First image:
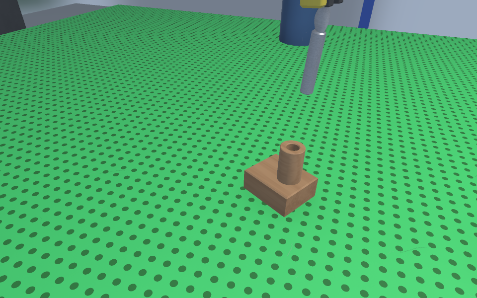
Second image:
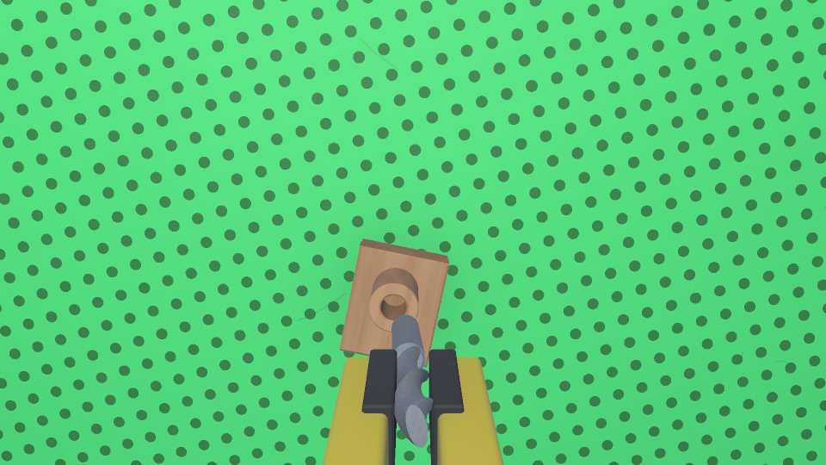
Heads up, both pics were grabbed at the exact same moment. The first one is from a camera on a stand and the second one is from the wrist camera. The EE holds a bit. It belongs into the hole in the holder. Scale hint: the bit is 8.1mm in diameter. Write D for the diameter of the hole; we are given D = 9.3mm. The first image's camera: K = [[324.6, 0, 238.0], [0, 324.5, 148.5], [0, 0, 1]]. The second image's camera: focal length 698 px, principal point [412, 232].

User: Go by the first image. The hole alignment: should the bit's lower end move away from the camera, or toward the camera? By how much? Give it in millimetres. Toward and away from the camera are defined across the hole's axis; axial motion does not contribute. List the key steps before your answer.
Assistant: The first image: leading end at [306, 92], hole at [292, 146]
The second image: leading end at [405, 327], hole at [393, 308]
Let g be the gap along the axis, d the offset away from the first image's camera, and s the offset to the right in the first image
s ≈ 3.6 mm
In the first image it looks 34.5 mm out along the axis: 0.85 g + 0.53 d = 34.5
In the second image it looks 4.0 mm across the axis (right is positive): -0.86 d - 0.5 s = 4.0
Solving: g = 44.8 mm, d = -6.7 mm
Answer: 6.7 mm away
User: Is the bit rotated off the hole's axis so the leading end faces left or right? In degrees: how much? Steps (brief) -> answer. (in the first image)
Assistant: Leading end at [306, 92]
30 mm back along its center line: [316, 44]
If it were straight, that would be at [313, 43]
The difference has a component of 3.1 px right
At about 1.81 px/mm, that's 3.1 / 1.81 = 1.7 mm
Its tail end leans asin(1.7 / 30) = 3° that way, so its leading end points left
Answer: 3° left
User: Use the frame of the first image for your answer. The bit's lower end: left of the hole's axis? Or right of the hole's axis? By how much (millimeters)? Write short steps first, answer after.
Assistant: Leading end at [306, 92], hole at [292, 146]
Gap along the axis ≈ 45.0 mm
Pushed straight in, it lands at [297, 152]
Its miss has a component of 5.2 px right
Scale that way ≈ 1.44 px/mm
Offset = 5.2 / 1.44 = 3.6 mm
Answer: 3.6 mm right
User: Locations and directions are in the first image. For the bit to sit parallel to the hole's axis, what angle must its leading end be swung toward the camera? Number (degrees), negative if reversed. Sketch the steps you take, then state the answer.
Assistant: Leading end at [306, 92]
30 mm back along its center line: [316, 44]
If it were straight, that would be at [313, 43]
The difference has a component of 0.9 px toward the camera
At about 0.48 px/mm, that's 0.9 / 0.48 = 1.9 mm
Its tail end leans asin(1.9 / 30) = 4° that way, so its leading end points away from the camera
Answer: +4
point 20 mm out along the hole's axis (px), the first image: [296, 122]
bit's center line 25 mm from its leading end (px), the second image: [407, 347]
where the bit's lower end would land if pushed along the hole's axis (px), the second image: [406, 291]
